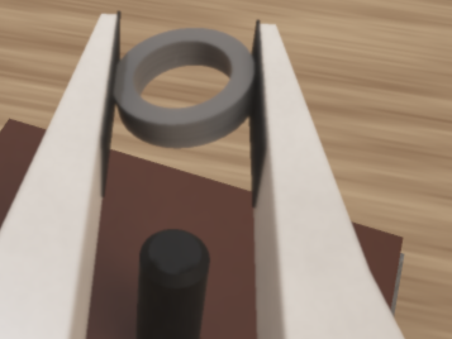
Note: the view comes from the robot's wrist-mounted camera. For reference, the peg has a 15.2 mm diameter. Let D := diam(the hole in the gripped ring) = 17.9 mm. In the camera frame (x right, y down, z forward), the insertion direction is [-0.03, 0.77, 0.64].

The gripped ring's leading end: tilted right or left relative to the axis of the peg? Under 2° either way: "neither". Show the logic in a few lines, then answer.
Leading end at [187, 97]
10 mm back along its center line: [178, 56]
If it were straight, that would be at [190, 56]
The difference has a component of 11.7 px left
At about 5.71 px/mm, that's 11.7 / 5.71 = 2.0 mm
Its top leans asin(2.0 / 10) = 12° that way, so its leading end points right
=> Right

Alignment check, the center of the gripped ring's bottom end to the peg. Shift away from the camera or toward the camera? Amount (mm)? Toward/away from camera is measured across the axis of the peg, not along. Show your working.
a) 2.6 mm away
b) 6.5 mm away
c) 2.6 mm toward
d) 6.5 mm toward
Leading end at [187, 97], peg at [175, 251]
Gap along the axis ≈ 42.9 mm
Pushed straight on, it lands at [174, 241]
Its miss has a component of 10.2 px away from the camera
Scale that way ≈ 3.86 px/mm
Offset = 10.2 / 3.86 = 2.6 mm
=> c

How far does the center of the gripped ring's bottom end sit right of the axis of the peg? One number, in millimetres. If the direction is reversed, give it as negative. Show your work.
Leading end at [187, 97], peg at [175, 251]
Gap along the axis ≈ 42.9 mm
Pushed straight on, it lands at [174, 241]
Its miss has a component of 1.5 px left
Scale that way ≈ 4.68 px/mm
Offset = 1.5 / 4.68 = 0.3 mm
=> -0.3
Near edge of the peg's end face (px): [173, 274]
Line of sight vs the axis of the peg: 36°
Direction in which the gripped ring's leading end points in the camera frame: [0.18, 0.77, 0.62]
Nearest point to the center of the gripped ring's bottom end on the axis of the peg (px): [187, 108]
